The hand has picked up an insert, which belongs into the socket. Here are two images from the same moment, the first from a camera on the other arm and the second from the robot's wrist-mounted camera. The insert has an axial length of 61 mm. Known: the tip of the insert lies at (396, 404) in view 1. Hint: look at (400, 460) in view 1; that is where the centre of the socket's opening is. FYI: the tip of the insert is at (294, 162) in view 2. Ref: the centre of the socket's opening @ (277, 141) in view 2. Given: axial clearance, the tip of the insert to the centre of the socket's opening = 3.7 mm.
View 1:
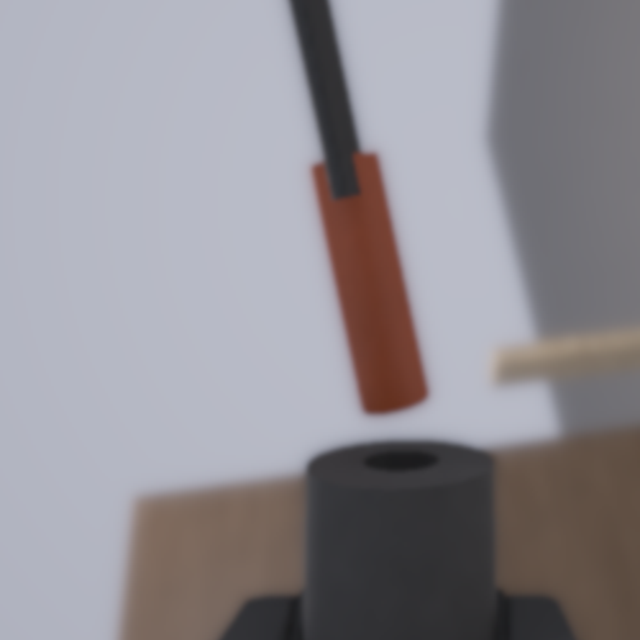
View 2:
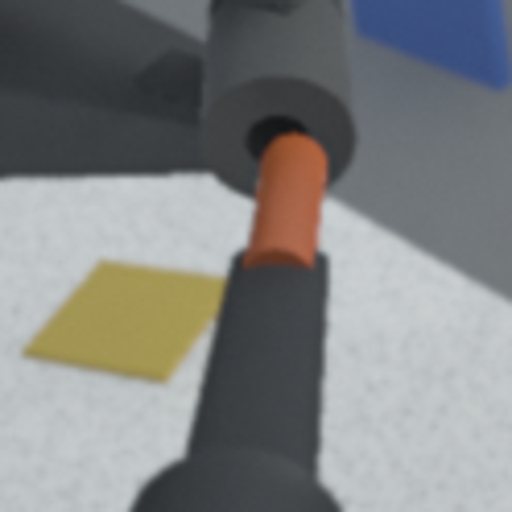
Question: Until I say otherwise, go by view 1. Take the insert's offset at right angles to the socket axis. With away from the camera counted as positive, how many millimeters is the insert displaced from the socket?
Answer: 1.5 mm

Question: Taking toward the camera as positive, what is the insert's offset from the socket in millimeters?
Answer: -1.5 mm

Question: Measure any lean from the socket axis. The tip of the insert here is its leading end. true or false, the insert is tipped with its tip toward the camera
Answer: false

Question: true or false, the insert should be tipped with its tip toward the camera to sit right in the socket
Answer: true
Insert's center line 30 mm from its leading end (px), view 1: (312, 15)
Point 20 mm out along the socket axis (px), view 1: (401, 189)
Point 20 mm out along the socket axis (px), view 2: (279, 305)
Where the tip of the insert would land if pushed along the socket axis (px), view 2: (294, 136)
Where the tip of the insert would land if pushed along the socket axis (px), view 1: (396, 455)

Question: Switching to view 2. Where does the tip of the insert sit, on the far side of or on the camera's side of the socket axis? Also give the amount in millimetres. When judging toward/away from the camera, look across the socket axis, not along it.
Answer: Camera's side, 0.5 mm
